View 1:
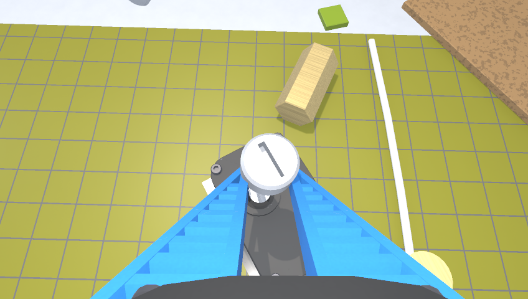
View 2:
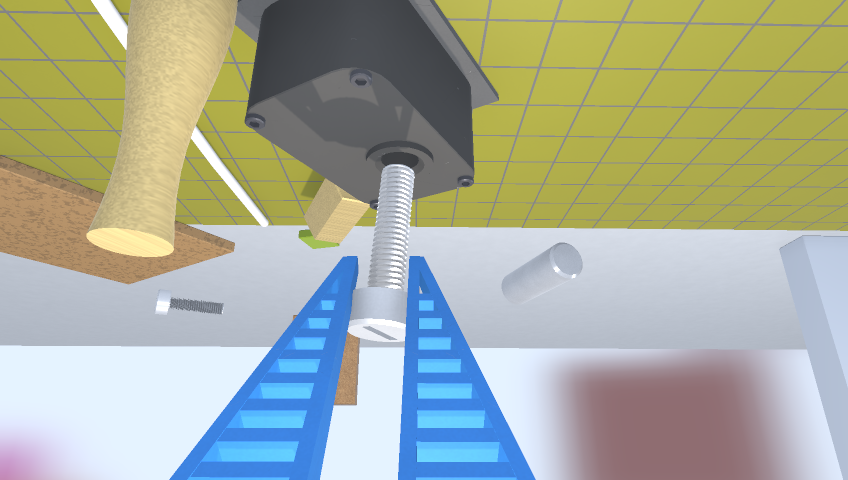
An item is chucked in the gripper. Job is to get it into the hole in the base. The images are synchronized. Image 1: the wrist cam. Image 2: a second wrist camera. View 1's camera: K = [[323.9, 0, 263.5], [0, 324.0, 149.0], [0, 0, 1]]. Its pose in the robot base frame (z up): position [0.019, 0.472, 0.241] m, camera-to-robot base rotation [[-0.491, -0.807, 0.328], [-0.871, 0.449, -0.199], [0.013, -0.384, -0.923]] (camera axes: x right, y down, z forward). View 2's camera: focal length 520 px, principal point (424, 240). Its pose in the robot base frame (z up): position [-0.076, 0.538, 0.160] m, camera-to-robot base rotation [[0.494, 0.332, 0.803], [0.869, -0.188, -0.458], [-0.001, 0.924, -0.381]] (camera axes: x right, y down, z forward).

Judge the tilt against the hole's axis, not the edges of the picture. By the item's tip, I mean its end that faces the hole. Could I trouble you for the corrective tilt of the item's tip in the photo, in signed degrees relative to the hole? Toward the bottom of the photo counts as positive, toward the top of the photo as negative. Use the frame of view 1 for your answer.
+3°
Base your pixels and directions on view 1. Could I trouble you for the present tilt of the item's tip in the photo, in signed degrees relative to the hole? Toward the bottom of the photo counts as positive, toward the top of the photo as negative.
-3°
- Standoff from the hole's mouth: 3.0 mm
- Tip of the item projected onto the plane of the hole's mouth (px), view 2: (398, 164)
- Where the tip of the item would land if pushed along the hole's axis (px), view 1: (259, 193)
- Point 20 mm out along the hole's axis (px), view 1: (258, 183)
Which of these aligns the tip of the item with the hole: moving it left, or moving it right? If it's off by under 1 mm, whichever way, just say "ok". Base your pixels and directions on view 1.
ok
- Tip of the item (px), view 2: (398, 172)
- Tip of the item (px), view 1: (259, 192)
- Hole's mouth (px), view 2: (399, 165)
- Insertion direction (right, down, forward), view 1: [-0.01, 0.38, 0.92]
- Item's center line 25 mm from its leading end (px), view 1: (263, 181)
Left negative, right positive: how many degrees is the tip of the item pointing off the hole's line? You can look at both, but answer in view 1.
-4°
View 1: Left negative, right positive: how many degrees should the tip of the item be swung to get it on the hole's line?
4°
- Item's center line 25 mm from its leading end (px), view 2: (391, 235)
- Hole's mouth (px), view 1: (258, 193)
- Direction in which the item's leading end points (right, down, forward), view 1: [-0.09, 0.34, 0.94]
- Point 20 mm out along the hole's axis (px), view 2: (398, 215)
